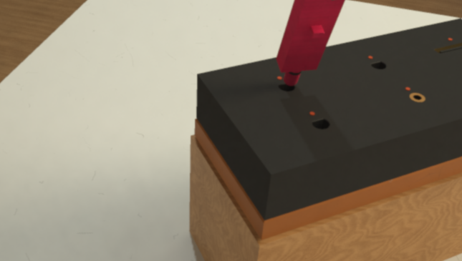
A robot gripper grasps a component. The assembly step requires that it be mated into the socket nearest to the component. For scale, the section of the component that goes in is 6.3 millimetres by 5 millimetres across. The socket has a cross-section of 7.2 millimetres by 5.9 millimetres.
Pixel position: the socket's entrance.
(286,86)

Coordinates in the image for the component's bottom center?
(290,80)

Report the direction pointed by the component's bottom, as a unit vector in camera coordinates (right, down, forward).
[-0.13, 0.55, 0.83]

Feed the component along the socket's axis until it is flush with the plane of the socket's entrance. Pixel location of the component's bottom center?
(289,85)

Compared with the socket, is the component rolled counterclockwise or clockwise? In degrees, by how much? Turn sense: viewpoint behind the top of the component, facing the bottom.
Hard to tell from this view: probably between 30° clockwise and 1° clockwise. A closer look or another angle would help.

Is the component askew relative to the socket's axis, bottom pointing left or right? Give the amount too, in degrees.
8° left

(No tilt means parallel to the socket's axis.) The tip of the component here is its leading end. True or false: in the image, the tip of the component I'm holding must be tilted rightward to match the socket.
True

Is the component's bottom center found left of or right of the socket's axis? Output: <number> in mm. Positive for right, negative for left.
+1.2

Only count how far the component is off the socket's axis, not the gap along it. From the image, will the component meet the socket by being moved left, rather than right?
Yes

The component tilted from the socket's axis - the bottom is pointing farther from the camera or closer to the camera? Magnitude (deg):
15° farther
